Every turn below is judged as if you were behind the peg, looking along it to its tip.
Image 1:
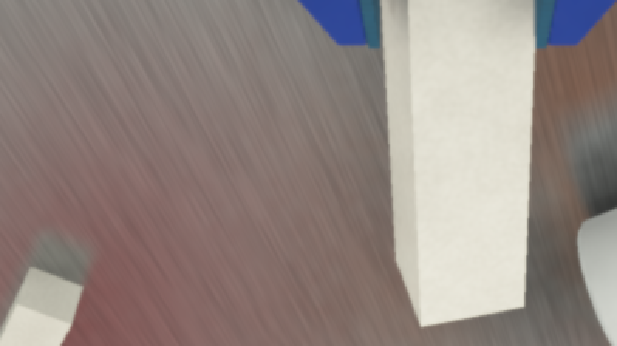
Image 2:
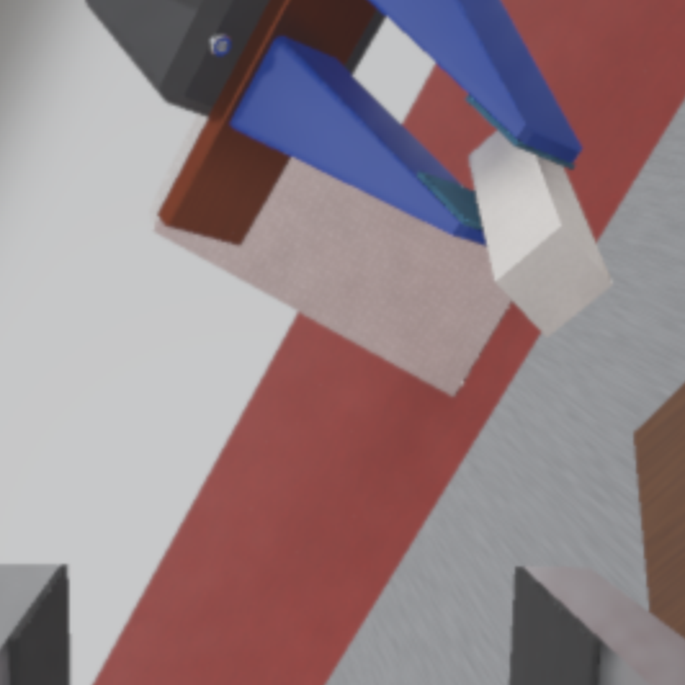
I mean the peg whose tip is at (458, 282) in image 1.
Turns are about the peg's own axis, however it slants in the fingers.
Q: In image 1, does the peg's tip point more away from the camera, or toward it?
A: Away
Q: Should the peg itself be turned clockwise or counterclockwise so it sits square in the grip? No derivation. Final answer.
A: Clockwise
